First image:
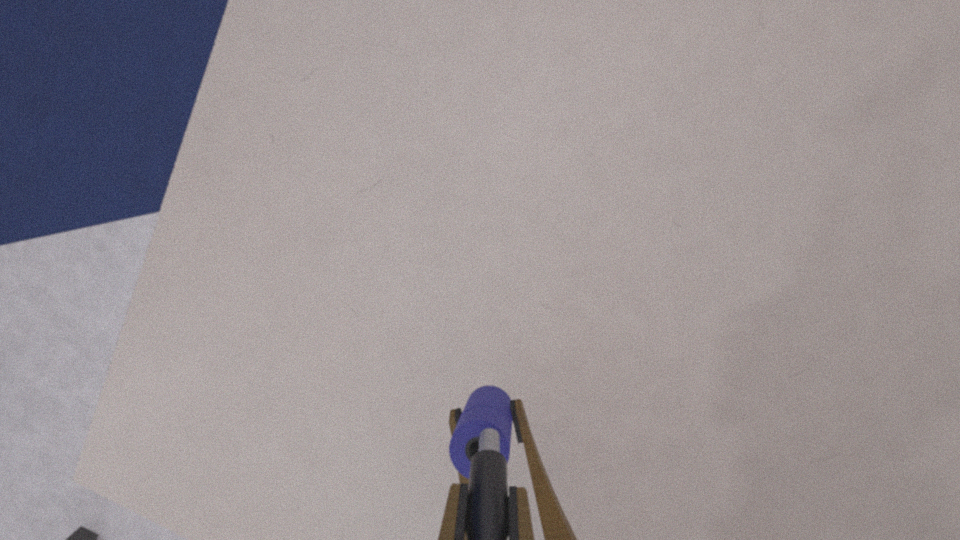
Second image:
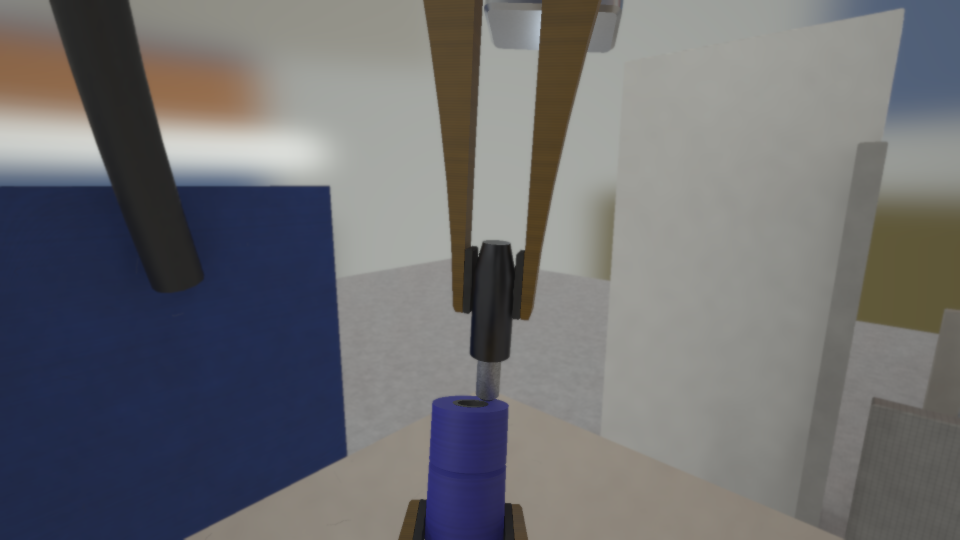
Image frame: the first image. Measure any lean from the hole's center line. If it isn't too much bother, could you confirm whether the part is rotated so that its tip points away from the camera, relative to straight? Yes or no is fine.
No
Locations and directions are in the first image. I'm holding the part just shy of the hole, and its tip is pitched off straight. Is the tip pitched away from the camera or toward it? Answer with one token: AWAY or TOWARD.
TOWARD
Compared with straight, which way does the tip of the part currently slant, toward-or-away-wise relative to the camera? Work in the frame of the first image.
Toward the camera
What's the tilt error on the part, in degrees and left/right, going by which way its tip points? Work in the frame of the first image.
7° left
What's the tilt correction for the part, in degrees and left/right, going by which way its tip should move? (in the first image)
7° right
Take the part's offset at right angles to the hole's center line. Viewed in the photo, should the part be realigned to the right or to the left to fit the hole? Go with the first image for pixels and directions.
Left
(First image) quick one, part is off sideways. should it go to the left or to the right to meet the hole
to the left
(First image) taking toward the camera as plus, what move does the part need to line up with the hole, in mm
-5.5 mm
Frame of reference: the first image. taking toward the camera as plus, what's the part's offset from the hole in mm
+5.5 mm
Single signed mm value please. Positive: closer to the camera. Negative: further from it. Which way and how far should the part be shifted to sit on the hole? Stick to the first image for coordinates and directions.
-5.5
